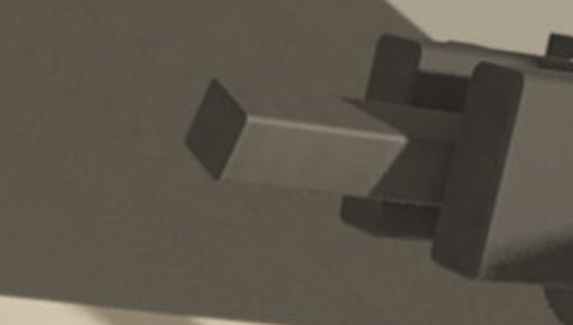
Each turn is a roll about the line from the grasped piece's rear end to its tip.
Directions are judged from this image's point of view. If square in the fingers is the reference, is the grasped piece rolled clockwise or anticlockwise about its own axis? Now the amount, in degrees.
clockwise, 19.7°
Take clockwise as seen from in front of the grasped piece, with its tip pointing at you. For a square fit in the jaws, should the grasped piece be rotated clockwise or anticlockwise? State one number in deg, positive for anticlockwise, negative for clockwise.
19.7
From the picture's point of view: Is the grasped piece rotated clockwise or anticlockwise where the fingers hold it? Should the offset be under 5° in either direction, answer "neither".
clockwise
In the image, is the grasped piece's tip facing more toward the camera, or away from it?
toward
